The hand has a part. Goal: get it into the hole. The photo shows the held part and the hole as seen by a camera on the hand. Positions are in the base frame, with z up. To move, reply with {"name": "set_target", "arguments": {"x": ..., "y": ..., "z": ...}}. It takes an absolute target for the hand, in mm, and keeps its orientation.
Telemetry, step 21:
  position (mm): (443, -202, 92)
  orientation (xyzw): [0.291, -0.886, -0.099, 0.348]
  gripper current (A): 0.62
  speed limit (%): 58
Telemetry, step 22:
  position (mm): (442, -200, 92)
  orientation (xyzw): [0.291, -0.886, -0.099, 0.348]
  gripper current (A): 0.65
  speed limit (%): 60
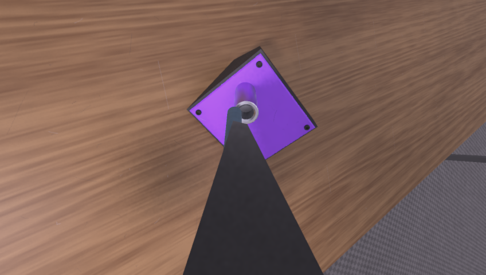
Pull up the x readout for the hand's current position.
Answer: 442
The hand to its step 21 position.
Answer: {"name": "set_target", "arguments": {"x": 443, "y": -202, "z": 92}}
